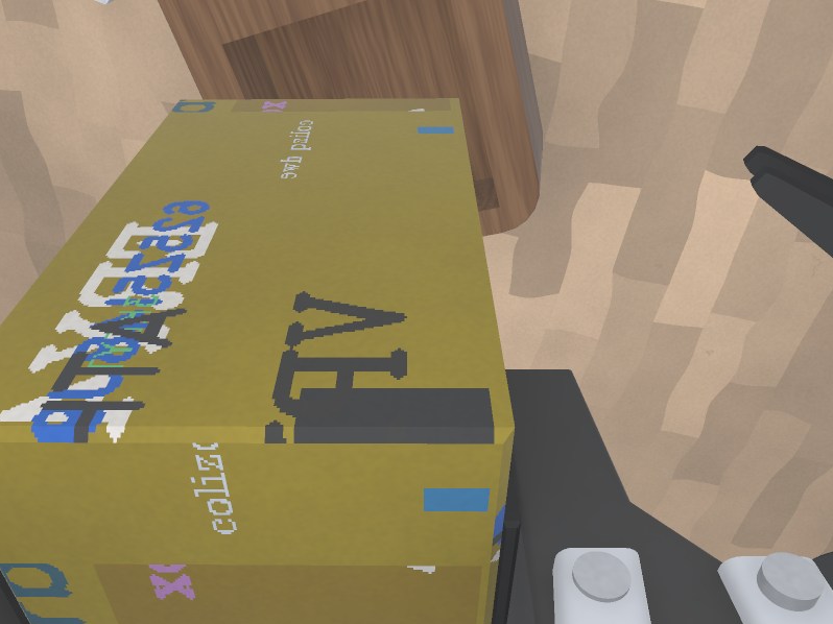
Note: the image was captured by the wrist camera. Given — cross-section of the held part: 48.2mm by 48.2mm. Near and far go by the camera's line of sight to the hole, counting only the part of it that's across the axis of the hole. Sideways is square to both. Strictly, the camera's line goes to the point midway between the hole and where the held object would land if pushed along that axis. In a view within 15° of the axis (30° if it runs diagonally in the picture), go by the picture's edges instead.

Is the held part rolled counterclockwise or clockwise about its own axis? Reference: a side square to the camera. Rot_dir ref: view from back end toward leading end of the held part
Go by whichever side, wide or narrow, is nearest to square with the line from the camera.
Counterclockwise
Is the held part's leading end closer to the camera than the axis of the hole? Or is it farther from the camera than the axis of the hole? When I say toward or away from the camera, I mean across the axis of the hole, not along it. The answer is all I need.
Farther
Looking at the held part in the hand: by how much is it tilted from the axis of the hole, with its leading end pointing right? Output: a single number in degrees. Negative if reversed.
-7
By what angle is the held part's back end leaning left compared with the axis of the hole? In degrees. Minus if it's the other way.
-7
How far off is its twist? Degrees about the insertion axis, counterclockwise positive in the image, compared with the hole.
-17
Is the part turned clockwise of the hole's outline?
Yes.
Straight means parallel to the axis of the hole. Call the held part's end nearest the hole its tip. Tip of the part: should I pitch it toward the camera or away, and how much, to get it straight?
Toward, 7°
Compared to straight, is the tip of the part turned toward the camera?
No
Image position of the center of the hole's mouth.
(366, 129)
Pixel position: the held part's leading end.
(328, 224)
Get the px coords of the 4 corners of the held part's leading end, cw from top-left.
(187, 103), (452, 102), (444, 323), (228, 323)
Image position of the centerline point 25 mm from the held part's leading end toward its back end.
(315, 292)
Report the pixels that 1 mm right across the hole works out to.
4.5
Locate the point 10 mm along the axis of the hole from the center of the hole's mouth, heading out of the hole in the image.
(356, 146)
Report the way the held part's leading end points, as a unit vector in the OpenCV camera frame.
[0.01, -0.61, 0.79]
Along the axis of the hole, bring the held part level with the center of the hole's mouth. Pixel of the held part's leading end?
(367, 150)
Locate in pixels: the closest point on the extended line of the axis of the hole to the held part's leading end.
(326, 200)
